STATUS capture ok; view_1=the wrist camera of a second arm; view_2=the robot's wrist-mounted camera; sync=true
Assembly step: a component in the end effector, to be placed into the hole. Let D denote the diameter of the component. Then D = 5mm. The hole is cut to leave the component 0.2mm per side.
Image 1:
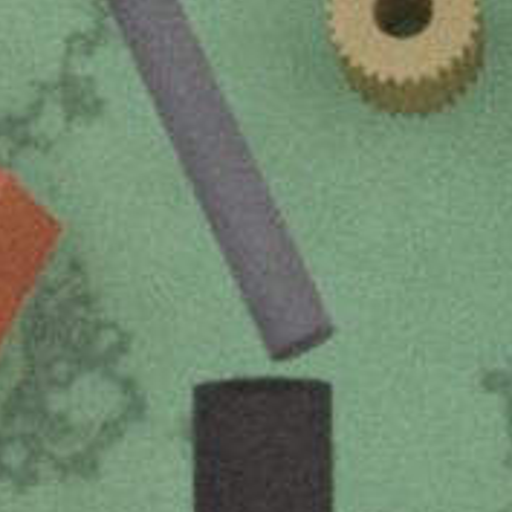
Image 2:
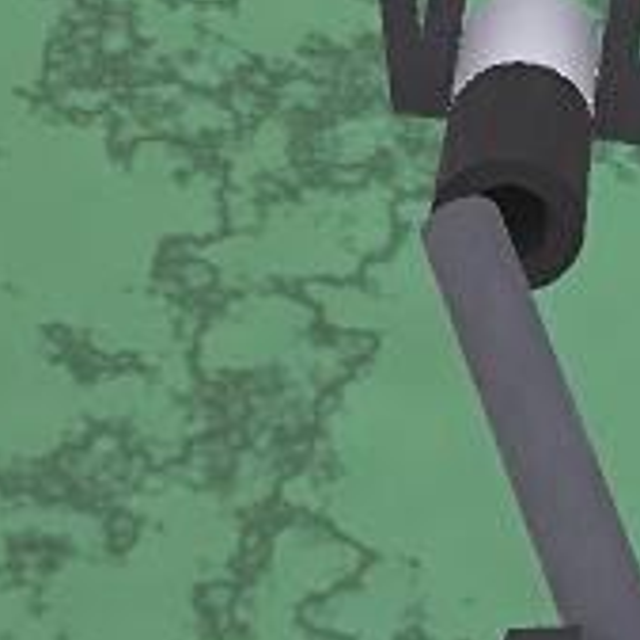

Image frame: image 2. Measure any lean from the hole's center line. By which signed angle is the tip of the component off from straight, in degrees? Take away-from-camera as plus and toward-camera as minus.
-20°

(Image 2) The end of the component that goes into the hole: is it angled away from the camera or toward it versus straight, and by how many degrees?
Toward the camera, 20°

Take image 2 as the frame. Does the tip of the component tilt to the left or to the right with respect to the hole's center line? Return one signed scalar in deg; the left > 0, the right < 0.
24

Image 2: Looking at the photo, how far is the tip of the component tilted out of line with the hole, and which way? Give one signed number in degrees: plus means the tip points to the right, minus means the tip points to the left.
-24°

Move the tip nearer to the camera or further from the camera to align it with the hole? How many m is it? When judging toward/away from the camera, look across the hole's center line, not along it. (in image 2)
Further, 0.0016 m

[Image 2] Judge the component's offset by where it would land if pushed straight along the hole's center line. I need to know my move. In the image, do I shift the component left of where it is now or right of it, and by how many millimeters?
Right of it, 3.0 mm
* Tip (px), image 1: (303, 344)
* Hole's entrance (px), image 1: (262, 385)
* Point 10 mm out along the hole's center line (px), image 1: (260, 240)
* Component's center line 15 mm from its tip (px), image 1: (216, 157)
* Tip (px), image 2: (459, 223)
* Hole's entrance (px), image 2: (507, 227)
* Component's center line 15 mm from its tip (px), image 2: (537, 429)
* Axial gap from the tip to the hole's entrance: 0.0030 m
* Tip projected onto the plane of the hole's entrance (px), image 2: (463, 198)
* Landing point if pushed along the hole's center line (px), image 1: (304, 388)

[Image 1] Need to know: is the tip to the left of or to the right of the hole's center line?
Right

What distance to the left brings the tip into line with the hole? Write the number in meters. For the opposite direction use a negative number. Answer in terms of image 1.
0.0029
